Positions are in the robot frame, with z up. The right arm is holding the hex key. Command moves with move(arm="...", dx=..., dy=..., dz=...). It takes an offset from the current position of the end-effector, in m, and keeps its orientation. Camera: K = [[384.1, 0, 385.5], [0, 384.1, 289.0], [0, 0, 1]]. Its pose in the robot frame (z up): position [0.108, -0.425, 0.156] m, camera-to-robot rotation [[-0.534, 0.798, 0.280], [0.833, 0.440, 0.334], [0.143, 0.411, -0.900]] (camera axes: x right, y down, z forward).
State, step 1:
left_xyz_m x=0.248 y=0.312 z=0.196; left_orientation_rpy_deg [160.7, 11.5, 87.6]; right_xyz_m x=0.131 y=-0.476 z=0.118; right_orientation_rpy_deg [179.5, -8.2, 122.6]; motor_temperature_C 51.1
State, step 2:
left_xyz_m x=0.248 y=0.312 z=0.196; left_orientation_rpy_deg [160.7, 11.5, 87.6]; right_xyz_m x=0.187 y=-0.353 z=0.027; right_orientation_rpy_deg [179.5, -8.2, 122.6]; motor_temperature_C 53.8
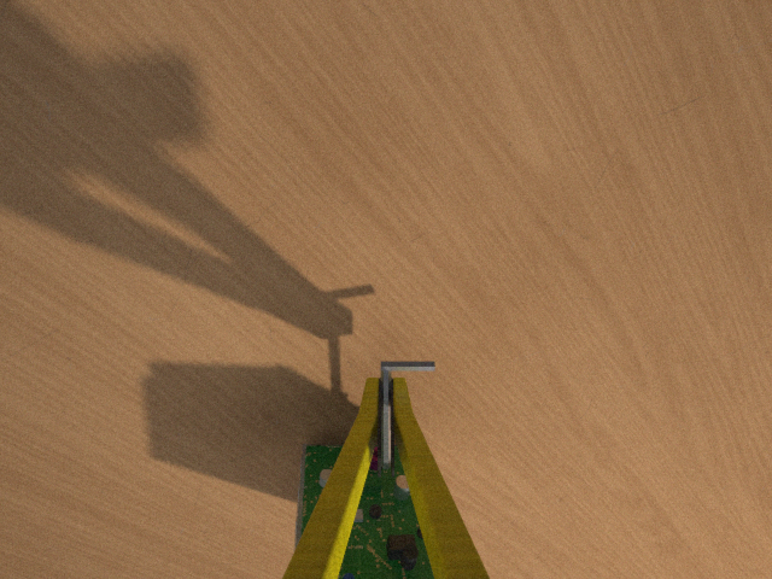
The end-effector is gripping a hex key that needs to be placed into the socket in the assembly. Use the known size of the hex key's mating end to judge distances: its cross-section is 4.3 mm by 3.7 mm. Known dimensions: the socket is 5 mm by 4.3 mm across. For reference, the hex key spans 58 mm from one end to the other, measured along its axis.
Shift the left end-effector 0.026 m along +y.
move(arm="left", dx=0.000, dy=0.026, dz=0.000)
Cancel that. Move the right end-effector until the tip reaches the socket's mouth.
move(arm="right", dx=0.003, dy=-0.001, dz=-0.009)
